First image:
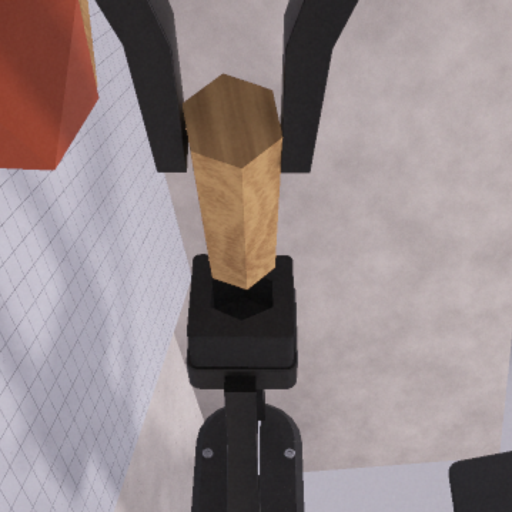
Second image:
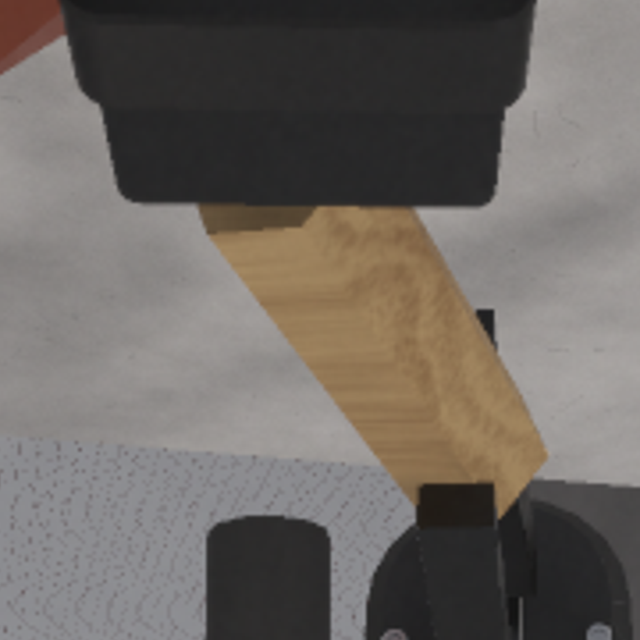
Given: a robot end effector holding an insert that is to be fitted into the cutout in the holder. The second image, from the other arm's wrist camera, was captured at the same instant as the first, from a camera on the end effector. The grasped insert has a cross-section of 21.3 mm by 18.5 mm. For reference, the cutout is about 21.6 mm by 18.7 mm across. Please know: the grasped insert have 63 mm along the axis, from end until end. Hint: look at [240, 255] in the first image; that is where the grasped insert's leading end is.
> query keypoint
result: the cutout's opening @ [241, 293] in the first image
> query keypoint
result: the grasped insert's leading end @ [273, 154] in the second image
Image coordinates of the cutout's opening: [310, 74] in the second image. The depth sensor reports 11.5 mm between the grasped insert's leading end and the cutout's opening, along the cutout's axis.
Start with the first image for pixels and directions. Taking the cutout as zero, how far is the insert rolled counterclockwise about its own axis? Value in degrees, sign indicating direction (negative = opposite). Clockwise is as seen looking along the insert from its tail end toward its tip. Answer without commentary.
11
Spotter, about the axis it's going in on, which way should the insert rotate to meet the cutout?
Clockwise
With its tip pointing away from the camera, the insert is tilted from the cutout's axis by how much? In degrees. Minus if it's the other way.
22
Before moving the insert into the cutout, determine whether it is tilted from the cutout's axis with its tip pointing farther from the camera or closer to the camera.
farther
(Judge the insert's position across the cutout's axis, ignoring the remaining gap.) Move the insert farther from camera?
No
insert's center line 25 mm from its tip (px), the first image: [237, 213]
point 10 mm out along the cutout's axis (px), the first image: [240, 269]
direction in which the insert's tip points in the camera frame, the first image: [-0.04, 0.17, 0.98]
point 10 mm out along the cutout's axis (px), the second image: [313, 146]
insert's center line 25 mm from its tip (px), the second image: [366, 295]
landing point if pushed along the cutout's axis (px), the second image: [267, 72]
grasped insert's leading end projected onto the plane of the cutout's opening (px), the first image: [241, 283]
